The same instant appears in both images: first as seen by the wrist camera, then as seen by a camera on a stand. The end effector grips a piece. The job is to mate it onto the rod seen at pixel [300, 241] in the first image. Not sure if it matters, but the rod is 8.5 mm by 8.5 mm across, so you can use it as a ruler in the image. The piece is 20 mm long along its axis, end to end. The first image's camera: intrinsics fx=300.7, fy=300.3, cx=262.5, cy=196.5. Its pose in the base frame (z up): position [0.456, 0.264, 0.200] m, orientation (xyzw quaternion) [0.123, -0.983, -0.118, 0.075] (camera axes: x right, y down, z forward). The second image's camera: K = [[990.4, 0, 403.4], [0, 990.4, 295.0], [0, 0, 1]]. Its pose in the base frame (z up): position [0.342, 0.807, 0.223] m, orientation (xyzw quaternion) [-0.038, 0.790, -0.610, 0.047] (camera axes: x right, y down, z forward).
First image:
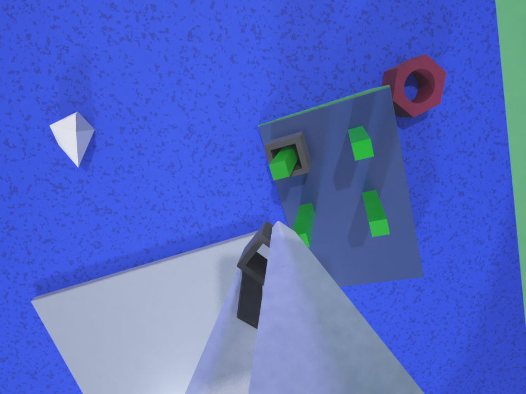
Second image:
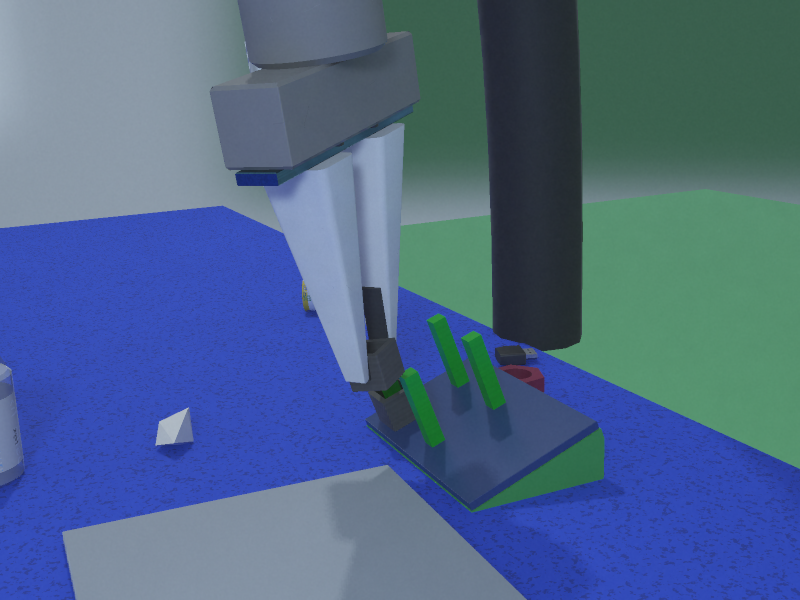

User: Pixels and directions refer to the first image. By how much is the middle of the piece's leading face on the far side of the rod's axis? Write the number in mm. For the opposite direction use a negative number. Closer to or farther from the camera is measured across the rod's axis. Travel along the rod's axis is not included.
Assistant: 6.7

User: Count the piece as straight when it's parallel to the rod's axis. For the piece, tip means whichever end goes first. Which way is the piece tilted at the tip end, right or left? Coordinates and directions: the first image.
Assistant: Left

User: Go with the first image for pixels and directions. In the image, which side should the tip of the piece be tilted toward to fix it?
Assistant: Right

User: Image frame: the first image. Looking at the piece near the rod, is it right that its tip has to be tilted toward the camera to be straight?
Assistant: Yes

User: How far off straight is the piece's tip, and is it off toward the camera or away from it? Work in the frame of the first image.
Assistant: 6°, away from the camera

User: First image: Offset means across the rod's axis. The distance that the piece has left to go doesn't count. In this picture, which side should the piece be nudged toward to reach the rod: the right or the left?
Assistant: It should be nudged toward the right.
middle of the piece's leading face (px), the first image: (270, 246)
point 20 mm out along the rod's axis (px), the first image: (295, 261)
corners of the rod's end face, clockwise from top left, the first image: (290, 235), (305, 233), (309, 247), (294, 249)
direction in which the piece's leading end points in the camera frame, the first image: [0.13, -0.27, 0.96]
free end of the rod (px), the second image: (407, 373)
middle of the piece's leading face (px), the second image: (378, 381)
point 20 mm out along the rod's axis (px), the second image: (394, 341)
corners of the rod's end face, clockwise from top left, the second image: (397, 374), (410, 366), (417, 371), (404, 379)
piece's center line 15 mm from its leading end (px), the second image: (371, 355)
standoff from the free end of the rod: 3.2 mm
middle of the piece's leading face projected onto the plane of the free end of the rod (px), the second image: (381, 386)
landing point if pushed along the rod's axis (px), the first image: (271, 243)

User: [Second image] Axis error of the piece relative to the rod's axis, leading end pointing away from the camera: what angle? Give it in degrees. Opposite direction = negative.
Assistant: -5

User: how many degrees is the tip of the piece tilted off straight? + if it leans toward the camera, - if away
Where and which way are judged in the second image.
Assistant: +5°
